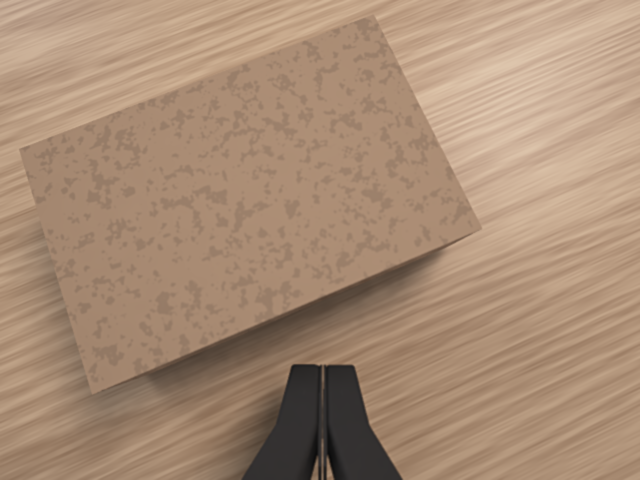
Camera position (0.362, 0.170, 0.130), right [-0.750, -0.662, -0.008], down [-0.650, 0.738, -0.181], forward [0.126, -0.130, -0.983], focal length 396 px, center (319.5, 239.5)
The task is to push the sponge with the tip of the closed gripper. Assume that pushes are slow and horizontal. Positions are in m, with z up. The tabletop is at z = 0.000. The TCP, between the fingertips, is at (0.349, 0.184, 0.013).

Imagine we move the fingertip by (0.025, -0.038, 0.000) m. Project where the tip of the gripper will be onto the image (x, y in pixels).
(343, 221)

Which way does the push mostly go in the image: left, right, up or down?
up

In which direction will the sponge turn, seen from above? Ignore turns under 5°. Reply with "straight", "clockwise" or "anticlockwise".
anticlockwise

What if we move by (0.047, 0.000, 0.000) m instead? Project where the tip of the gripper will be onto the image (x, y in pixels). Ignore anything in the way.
(203, 269)

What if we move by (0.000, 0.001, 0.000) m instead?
(320, 383)
